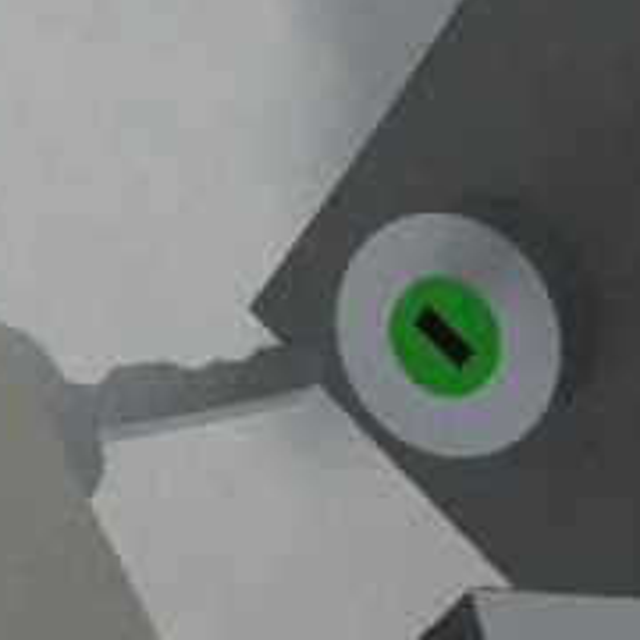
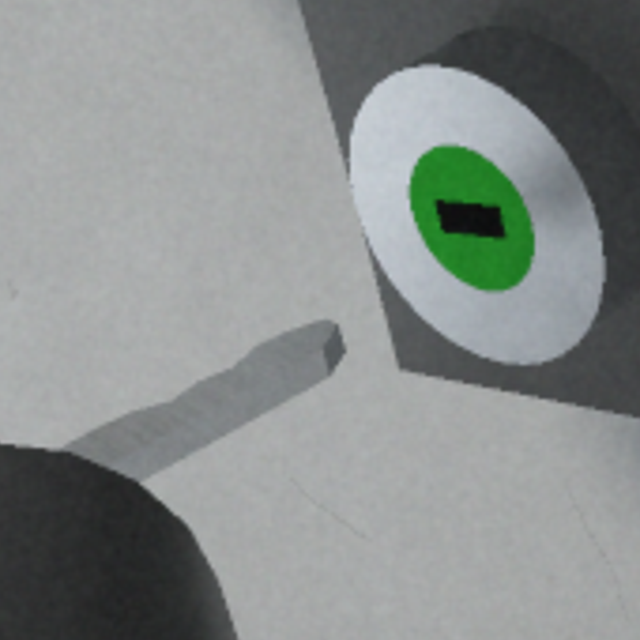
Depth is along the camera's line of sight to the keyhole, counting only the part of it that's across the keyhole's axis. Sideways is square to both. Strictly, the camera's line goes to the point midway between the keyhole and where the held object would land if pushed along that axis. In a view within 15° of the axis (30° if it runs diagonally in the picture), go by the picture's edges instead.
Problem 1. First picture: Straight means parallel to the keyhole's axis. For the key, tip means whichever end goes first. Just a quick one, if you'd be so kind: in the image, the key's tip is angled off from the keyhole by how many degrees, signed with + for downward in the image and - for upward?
+10.7°

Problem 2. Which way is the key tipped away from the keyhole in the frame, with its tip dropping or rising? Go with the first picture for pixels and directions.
dropping

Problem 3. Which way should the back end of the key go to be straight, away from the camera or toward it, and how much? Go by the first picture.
Toward the camera, 5.1 degrees.

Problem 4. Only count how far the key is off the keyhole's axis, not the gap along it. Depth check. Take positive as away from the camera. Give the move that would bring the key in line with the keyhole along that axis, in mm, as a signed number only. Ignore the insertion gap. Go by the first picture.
-6.3

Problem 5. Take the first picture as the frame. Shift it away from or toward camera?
Toward

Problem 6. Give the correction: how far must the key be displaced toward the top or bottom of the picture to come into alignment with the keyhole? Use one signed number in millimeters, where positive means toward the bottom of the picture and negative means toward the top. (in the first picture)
+3.6 mm

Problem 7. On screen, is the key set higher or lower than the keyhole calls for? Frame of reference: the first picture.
higher

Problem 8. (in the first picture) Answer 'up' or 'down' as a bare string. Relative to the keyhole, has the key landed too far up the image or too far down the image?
up
